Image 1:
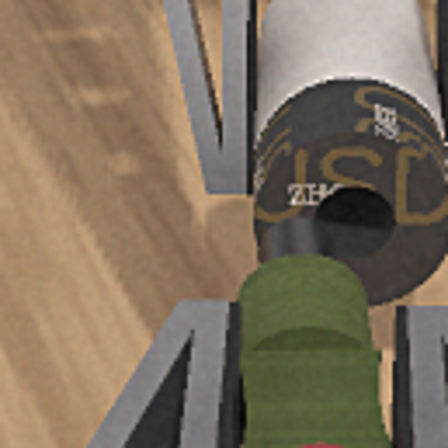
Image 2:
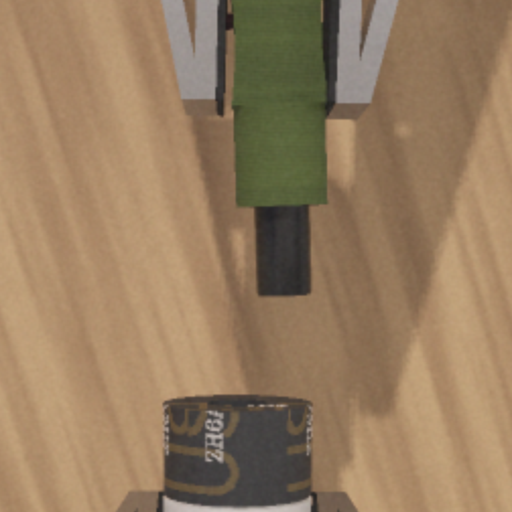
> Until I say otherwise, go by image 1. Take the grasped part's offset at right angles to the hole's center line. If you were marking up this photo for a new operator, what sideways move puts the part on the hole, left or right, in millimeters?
Right, 5.5 mm
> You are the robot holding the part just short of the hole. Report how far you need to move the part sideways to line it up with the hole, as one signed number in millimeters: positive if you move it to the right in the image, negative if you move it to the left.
+5.5 mm
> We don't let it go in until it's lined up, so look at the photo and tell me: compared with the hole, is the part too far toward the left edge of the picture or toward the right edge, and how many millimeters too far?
Toward the left edge, 5.5 mm
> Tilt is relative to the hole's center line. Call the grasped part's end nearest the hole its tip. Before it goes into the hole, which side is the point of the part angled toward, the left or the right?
It's angled toward the left.
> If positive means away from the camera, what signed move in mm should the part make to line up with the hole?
+5.3 mm
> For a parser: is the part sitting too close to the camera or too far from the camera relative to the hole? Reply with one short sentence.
It is too close to the camera.
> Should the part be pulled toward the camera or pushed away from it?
pushed
